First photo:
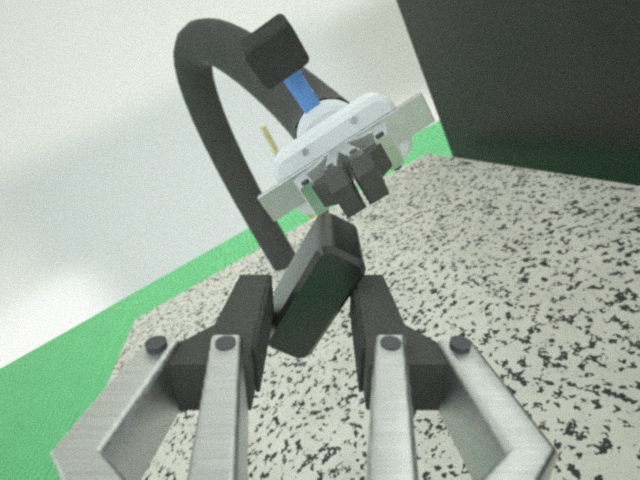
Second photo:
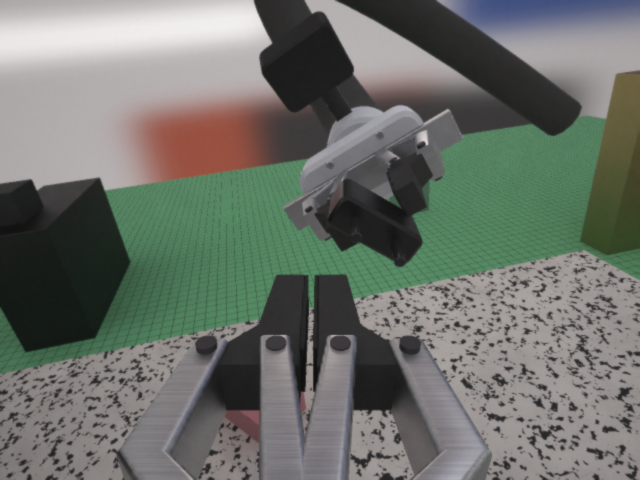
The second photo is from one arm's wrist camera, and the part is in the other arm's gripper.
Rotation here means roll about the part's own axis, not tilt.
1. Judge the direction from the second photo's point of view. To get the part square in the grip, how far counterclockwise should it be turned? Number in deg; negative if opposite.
-28
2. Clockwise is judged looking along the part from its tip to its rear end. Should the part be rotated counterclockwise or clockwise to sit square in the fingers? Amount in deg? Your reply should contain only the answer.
clockwise, 28°
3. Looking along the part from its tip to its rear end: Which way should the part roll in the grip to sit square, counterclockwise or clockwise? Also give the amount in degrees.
clockwise, 28°
